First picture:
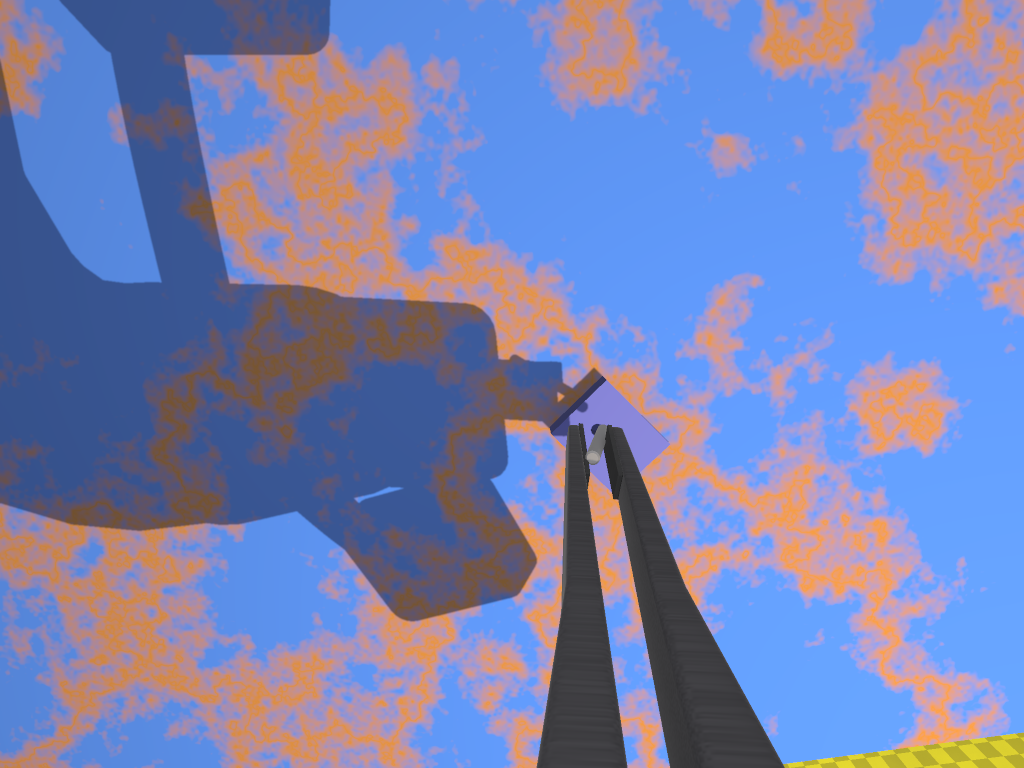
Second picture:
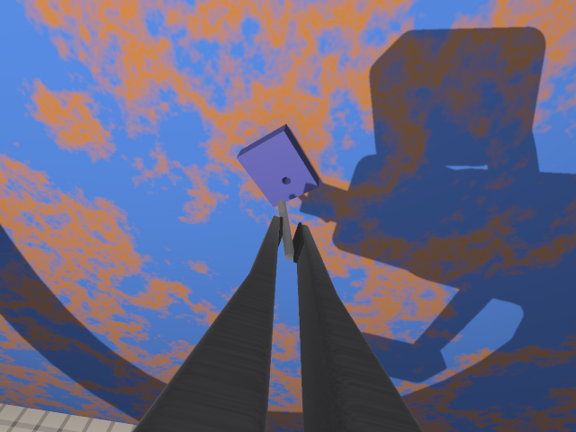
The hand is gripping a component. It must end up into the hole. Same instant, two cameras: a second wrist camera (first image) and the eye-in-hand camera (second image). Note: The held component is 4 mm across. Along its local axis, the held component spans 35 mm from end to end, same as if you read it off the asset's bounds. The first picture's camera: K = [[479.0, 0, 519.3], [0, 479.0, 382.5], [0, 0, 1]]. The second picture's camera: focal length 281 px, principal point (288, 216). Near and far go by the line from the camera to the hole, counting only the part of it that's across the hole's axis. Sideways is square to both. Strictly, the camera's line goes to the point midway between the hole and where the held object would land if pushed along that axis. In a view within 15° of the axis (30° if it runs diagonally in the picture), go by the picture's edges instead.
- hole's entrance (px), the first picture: (597, 429)
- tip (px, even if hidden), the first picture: (603, 429)
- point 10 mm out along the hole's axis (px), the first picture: (601, 437)
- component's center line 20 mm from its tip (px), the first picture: (597, 444)
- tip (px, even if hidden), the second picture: (281, 202)
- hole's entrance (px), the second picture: (286, 181)
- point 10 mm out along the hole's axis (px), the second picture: (284, 191)
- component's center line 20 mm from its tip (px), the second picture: (286, 231)
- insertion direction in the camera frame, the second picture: [0.11, -0.61, 0.79]
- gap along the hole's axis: 14.0 mm
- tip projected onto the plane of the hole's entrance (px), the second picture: (284, 187)
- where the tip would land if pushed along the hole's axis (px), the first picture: (597, 419)
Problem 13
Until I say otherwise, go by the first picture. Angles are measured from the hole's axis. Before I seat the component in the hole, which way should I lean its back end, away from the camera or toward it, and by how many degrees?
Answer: Away from the camera, by 9 degrees.
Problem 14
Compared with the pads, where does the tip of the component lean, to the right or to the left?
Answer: right
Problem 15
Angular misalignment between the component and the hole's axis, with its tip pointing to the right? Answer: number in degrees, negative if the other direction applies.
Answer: +11
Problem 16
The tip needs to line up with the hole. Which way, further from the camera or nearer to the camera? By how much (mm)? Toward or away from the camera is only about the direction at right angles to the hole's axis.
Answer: further, 3.6 mm
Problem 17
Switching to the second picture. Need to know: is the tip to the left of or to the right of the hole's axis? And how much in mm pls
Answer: left, 0.1 mm
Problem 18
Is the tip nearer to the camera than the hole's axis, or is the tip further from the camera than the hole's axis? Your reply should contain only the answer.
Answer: further
